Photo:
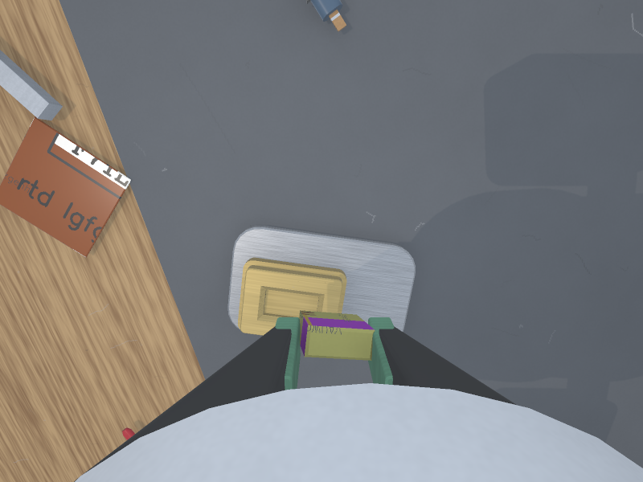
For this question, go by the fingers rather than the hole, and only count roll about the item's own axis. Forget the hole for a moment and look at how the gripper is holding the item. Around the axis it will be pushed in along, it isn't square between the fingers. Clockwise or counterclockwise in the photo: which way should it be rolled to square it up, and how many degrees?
counterclockwise, 6 degrees
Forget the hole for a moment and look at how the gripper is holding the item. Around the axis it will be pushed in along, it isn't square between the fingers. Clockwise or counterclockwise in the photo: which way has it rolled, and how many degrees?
clockwise, 6 degrees
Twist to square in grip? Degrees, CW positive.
-6°
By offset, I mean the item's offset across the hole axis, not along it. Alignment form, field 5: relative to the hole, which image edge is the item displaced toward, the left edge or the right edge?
Right edge
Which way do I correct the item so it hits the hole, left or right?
left
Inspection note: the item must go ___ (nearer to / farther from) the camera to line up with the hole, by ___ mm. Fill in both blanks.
Farther from, 5 mm
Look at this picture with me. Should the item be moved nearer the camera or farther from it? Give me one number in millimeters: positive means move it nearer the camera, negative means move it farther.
-5 mm
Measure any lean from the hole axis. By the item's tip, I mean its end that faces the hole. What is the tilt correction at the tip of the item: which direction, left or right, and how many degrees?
Right, 9°
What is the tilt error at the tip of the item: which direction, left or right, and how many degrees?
Left, 9°
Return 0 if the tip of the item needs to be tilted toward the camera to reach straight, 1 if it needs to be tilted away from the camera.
0
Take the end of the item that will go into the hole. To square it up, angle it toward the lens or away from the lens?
Toward the lens
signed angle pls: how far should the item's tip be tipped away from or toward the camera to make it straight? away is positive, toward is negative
-12°
